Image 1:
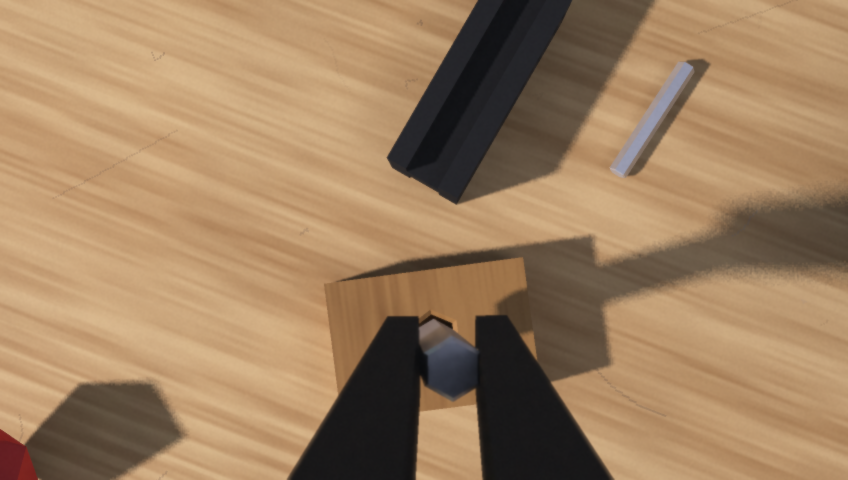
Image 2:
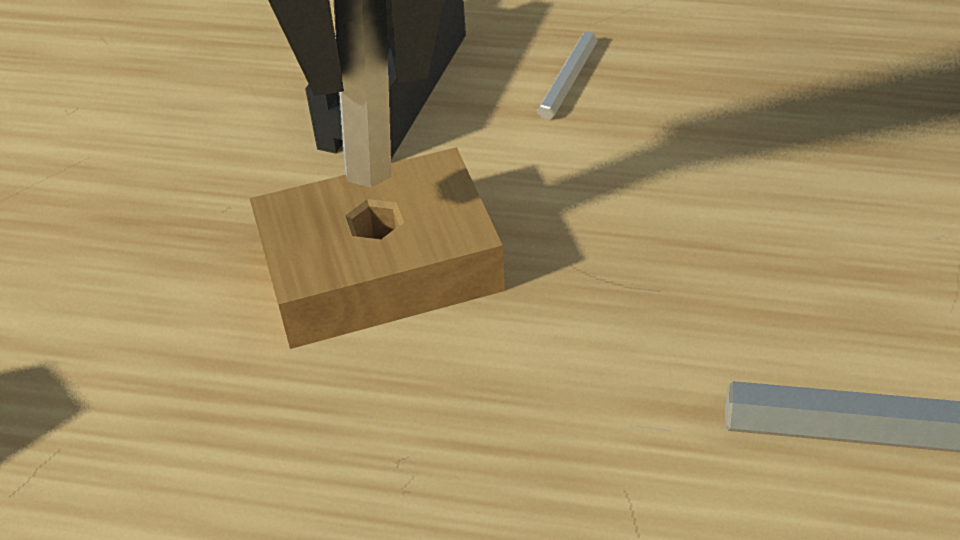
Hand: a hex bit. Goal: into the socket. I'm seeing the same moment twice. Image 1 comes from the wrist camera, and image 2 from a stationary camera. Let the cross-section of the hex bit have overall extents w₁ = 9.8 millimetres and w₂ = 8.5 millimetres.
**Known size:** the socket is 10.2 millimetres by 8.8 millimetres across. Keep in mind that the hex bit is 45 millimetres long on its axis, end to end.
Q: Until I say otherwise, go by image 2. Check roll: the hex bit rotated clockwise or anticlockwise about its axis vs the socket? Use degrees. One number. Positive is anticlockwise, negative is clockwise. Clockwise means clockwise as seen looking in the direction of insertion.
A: -6.9
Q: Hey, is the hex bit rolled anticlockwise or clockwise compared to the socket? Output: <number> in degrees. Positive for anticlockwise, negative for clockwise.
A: -6.9
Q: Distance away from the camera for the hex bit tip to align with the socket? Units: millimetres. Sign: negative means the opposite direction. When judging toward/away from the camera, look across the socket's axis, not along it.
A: 0.0
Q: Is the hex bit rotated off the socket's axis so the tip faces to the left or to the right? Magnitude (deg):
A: left, 4.6°
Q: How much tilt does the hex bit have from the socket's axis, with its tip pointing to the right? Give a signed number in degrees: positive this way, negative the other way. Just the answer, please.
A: -4.6
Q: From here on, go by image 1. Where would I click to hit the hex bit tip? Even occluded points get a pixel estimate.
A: (433, 342)
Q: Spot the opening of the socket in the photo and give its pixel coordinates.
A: (434, 337)
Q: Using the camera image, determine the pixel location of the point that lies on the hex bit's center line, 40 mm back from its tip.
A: (450, 365)
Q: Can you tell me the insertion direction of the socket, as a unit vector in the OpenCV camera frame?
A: [0.03, 0.04, 1.00]
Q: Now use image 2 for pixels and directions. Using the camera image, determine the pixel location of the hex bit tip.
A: (367, 173)
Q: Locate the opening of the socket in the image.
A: (374, 219)
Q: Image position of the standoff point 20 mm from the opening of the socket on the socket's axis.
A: (362, 144)
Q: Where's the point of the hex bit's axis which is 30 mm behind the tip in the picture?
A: (361, 44)
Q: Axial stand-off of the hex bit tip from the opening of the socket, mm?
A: 12.5 mm
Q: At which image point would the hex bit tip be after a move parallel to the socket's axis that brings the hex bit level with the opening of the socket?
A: (375, 218)
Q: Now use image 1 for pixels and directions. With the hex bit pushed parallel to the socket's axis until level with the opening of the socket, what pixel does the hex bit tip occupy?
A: (434, 337)
